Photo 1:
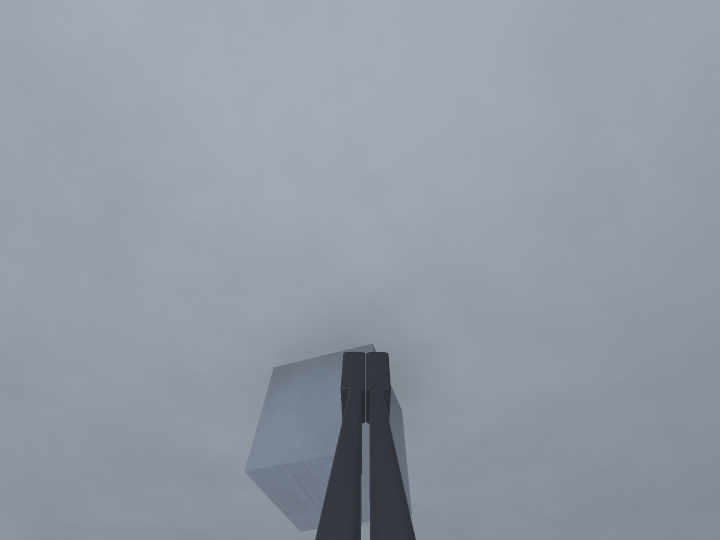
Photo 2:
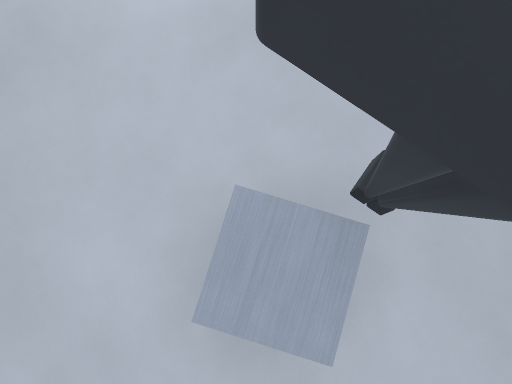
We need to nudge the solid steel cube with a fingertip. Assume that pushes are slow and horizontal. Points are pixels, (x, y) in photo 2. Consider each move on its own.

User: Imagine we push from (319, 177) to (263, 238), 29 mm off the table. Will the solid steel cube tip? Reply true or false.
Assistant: false

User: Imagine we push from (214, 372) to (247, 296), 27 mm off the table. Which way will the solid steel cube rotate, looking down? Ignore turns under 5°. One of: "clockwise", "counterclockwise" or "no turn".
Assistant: clockwise

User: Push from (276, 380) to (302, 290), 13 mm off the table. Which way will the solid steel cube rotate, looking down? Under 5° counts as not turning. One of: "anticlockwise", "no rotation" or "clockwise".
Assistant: anticlockwise
